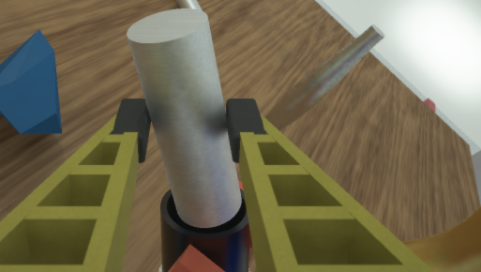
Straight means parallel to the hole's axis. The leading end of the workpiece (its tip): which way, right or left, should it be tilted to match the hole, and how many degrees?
Left, 11°
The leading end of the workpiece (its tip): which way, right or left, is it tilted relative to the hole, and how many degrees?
Right, 11°
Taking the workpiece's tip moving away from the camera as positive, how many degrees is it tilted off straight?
7°
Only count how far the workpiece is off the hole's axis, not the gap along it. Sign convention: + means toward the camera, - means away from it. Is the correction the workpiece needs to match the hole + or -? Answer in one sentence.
The correction is -.
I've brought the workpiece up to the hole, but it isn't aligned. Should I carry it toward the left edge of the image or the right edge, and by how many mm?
The left edge, 1 mm
